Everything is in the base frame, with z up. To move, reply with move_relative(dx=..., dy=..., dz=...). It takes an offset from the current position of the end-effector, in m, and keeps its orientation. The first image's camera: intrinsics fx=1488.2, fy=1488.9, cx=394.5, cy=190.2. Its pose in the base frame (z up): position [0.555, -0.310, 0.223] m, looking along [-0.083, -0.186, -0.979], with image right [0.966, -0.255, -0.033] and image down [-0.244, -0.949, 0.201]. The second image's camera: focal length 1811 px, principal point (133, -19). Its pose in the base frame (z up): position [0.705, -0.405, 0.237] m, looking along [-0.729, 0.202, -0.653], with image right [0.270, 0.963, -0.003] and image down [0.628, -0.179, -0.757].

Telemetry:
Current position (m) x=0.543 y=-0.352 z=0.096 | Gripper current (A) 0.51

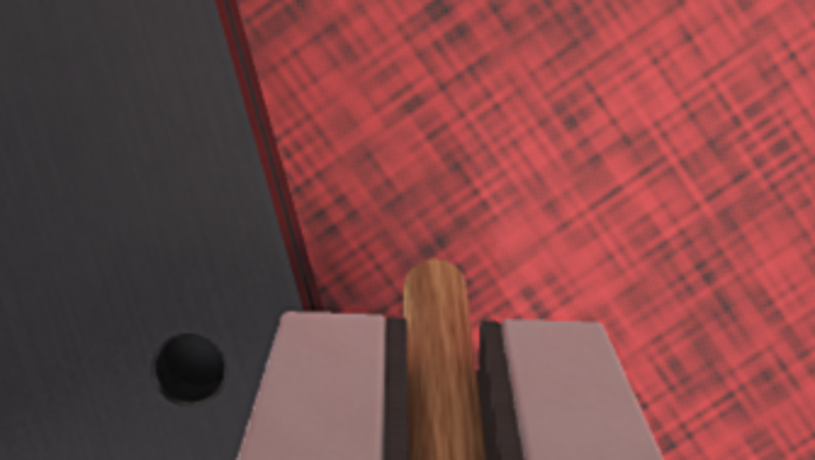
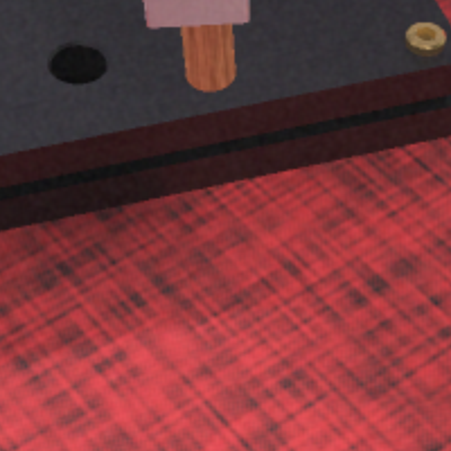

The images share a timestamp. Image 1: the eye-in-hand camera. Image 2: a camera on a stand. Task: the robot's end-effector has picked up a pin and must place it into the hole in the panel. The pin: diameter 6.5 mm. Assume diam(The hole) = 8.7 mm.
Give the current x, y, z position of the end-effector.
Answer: x=0.543 y=-0.352 z=0.096

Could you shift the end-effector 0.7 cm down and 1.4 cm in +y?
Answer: move_relative(dx=0.000, dy=0.014, dz=-0.007)

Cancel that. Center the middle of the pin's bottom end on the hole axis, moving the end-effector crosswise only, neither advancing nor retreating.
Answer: move_relative(dx=-0.034, dy=-0.010, dz=0.000)
